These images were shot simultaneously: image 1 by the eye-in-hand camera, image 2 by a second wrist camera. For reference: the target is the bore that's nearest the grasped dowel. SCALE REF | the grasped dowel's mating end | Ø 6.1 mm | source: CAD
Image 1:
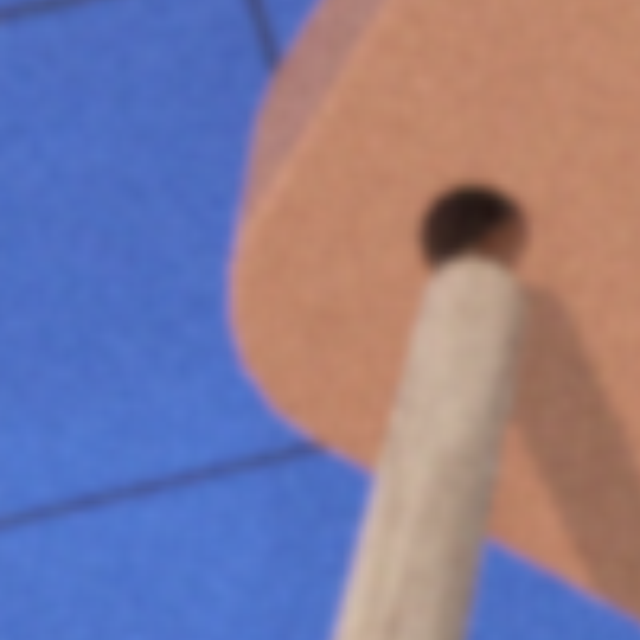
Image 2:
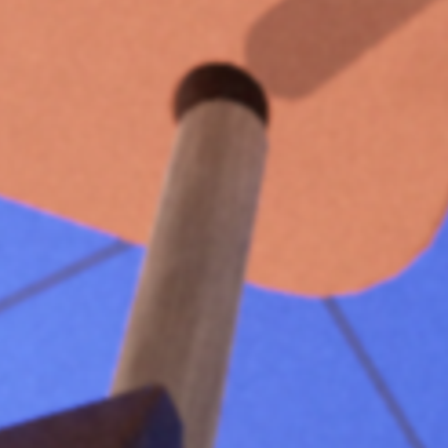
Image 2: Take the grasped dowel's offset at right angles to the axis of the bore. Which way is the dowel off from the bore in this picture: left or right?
right
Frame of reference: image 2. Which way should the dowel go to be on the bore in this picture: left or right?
left
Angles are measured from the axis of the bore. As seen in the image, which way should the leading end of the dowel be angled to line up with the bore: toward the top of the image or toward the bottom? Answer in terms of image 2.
bottom
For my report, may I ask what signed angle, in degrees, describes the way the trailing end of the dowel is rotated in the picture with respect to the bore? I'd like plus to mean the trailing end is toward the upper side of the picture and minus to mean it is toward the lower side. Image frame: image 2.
-5.3°
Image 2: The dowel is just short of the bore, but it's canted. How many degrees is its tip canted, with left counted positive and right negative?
+6.9°
